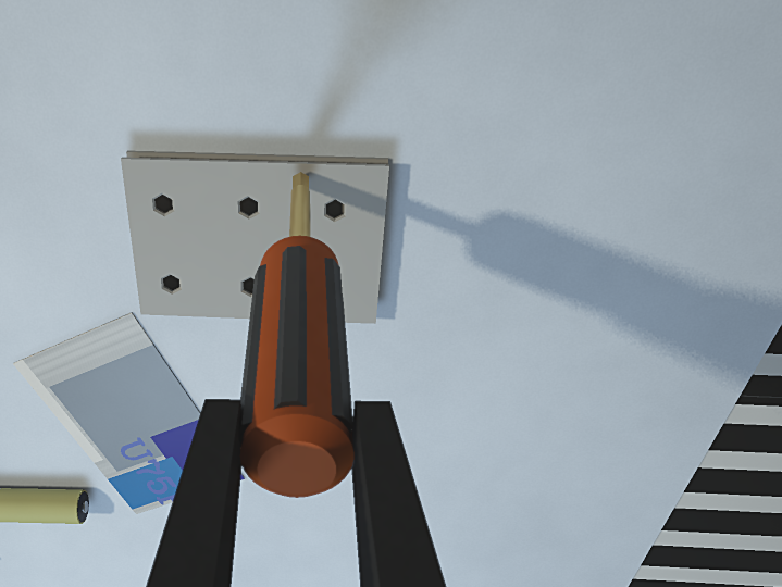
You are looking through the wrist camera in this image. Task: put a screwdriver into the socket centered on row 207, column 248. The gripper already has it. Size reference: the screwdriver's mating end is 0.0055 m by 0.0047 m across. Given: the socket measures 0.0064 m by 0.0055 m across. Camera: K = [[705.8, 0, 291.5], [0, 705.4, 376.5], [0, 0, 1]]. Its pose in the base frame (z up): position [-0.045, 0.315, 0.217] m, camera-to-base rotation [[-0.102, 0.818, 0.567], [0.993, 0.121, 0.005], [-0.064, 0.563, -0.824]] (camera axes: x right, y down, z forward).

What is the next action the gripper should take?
Tilt the screwdriver's tail end 3° to the left and 2° nearer to the camera, pivoting on its tip. Move the screwdriver 1.33 cm to the left and 1.34 cm further from the camera. Then push it straight in.
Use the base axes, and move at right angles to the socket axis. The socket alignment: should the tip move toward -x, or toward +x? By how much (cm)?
1.14 cm +x
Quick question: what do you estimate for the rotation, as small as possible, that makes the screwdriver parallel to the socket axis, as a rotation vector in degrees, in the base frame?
[3, -3, 0]
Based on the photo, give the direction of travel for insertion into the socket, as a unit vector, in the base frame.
[0.00, 0.00, -1.00]
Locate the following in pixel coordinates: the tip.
(300, 180)
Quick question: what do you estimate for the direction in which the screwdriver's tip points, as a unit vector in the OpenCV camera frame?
[0.02, -0.61, 0.79]
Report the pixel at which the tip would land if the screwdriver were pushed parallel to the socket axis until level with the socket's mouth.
(301, 177)
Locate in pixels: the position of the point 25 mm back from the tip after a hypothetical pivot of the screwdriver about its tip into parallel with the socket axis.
(295, 211)
